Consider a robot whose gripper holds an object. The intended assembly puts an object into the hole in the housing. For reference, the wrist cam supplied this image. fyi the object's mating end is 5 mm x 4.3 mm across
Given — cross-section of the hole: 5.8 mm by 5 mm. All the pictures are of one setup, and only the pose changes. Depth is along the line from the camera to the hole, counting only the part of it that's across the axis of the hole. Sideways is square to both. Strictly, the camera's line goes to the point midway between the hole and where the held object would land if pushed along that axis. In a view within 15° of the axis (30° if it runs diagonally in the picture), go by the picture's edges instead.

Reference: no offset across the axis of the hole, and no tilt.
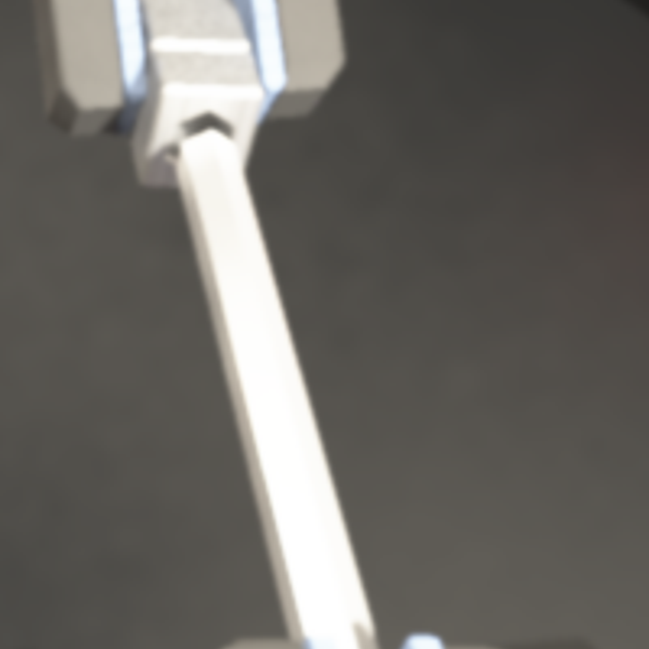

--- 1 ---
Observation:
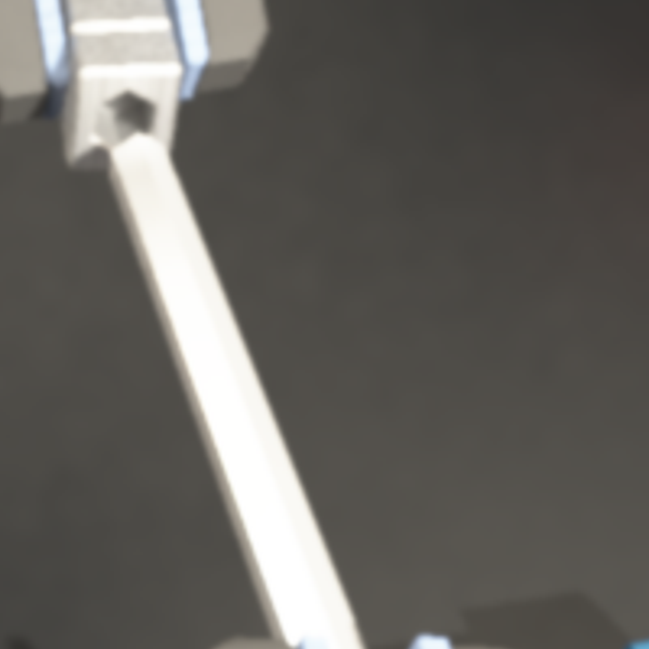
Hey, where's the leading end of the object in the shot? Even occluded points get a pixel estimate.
(135, 159)
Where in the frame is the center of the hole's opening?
(124, 121)
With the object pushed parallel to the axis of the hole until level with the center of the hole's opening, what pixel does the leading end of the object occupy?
(129, 133)
